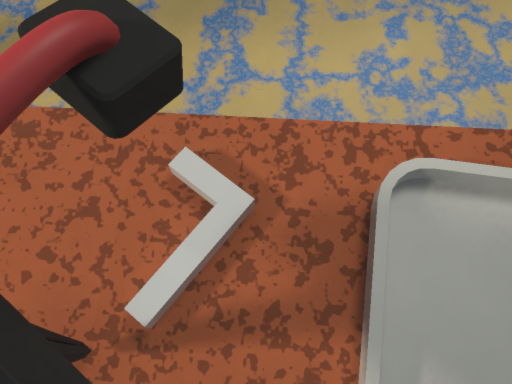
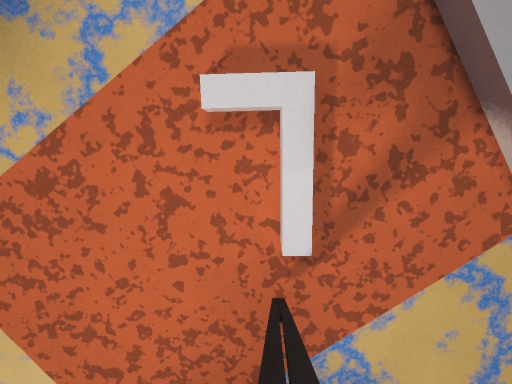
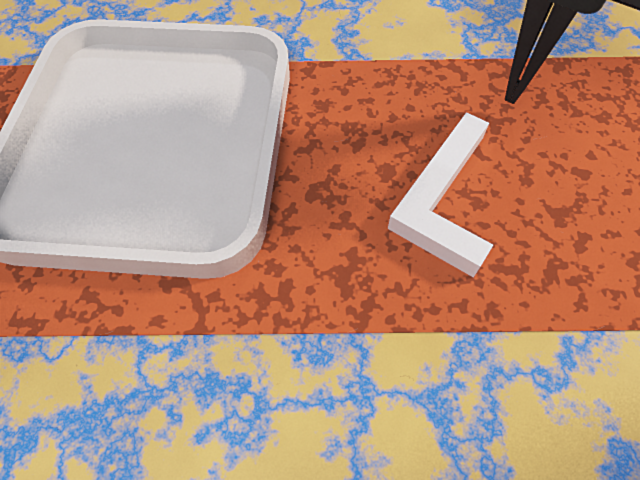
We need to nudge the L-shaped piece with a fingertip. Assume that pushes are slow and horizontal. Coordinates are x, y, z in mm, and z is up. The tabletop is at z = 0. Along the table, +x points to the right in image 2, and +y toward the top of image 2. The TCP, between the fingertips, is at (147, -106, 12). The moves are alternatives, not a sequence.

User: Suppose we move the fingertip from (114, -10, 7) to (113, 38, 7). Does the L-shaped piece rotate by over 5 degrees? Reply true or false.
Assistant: true

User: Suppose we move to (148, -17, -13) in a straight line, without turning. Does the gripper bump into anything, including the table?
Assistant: Yes

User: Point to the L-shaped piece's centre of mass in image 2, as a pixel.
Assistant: (280, 146)
